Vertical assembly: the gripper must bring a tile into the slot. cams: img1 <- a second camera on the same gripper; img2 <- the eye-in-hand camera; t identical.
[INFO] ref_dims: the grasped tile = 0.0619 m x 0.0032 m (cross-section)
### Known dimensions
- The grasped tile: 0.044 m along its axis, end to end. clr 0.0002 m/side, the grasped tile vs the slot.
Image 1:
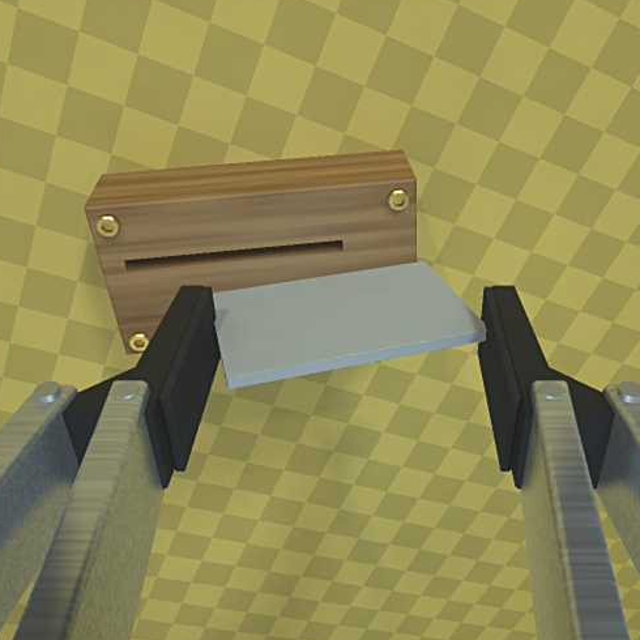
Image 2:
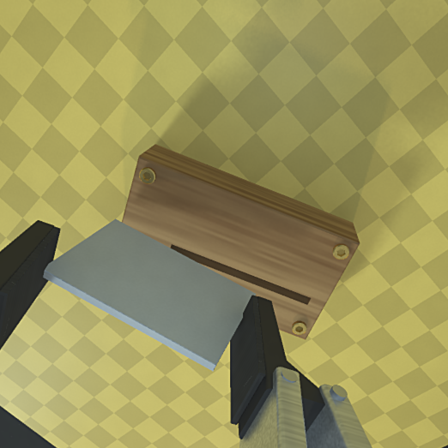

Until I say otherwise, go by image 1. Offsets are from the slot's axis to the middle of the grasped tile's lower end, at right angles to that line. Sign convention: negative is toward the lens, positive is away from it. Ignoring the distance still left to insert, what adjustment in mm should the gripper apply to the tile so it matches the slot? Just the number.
-1.8

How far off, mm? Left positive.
-24.0 mm

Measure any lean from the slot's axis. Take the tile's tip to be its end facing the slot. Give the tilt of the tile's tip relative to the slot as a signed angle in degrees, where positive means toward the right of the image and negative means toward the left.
-9.7°

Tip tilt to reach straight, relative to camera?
7.0° toward the camera.

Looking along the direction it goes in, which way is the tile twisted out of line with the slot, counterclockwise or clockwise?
It's twisted 2.0° clockwise out of line.

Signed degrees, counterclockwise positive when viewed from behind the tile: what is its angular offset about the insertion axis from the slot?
-2.0

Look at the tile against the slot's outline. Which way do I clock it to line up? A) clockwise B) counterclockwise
B
